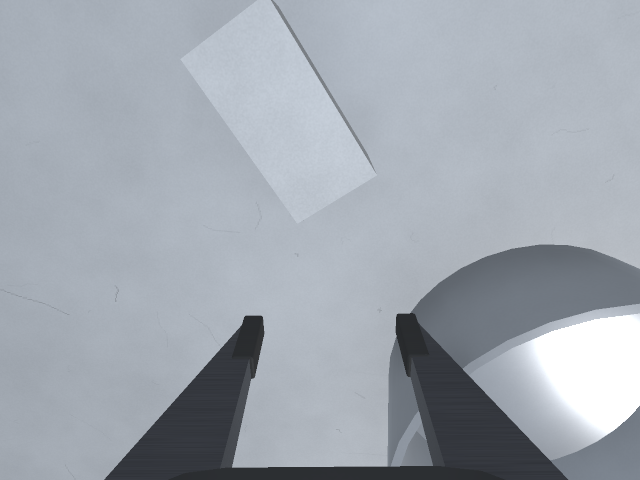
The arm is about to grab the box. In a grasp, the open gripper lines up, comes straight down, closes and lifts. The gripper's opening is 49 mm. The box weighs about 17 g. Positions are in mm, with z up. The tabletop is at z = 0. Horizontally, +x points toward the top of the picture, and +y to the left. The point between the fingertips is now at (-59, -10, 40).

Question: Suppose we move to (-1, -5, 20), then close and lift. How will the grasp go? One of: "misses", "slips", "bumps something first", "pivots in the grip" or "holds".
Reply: holds
